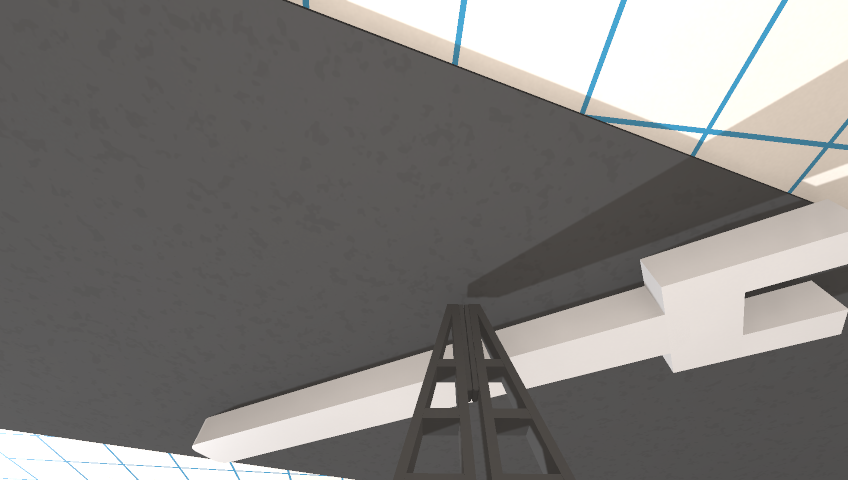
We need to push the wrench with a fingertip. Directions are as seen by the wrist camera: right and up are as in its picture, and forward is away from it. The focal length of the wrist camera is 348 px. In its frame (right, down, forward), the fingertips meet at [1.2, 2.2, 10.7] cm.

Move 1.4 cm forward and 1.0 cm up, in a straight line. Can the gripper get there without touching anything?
No.
